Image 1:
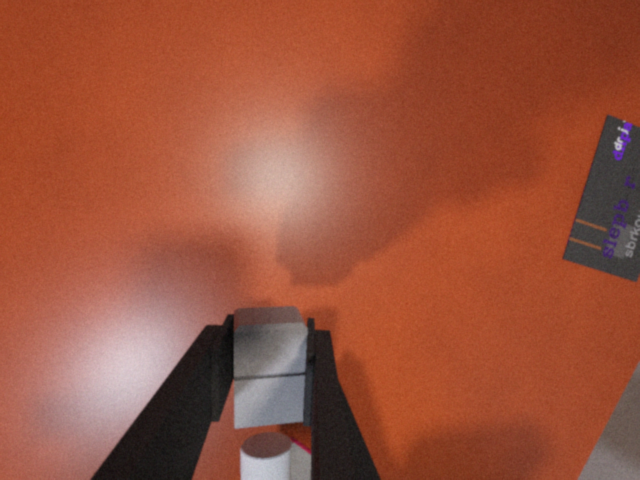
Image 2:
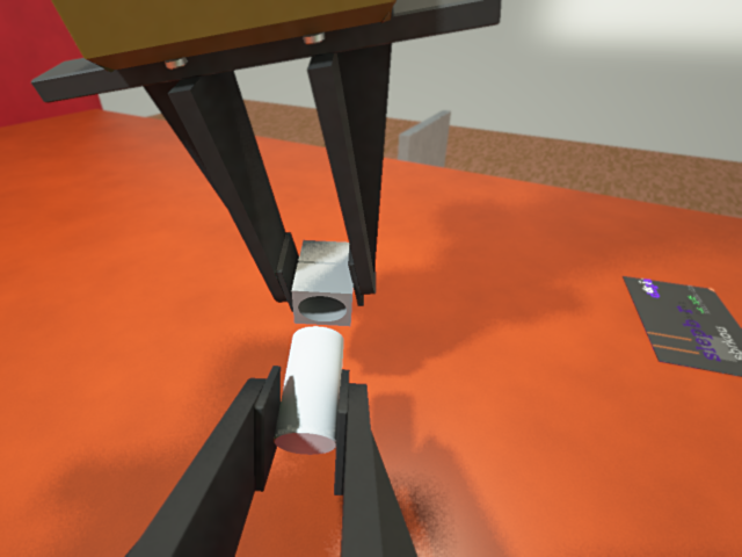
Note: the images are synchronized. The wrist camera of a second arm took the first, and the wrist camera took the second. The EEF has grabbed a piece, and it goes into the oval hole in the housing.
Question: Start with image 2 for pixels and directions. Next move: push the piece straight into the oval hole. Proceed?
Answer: Yes. It's lined up and straight, so guide it straight in.
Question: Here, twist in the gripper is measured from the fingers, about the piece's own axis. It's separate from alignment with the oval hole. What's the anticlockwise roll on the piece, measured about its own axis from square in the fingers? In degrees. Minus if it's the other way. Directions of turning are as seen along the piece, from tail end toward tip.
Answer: 0
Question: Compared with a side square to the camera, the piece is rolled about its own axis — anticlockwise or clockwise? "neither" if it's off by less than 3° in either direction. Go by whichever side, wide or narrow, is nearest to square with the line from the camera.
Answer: anticlockwise
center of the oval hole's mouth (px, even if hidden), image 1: (267,407)
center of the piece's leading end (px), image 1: (266,444)
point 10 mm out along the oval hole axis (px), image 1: (266,434)
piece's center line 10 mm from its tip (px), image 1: (266,469)
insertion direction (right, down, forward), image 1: [0.04, -0.98, -0.19]
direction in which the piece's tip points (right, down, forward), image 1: [0.03, -0.98, -0.19]
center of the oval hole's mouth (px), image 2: (322,309)
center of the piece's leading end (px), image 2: (318,338)
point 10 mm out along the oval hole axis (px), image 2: (319,329)
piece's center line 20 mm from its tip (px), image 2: (312,388)
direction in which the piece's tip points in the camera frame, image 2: [0.02, -0.65, 0.76]
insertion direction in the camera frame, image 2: [0.03, -0.65, 0.76]
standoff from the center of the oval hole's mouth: 14.2 mm
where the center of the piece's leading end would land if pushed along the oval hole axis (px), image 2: (322,309)
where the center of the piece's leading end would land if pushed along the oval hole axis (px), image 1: (267,407)
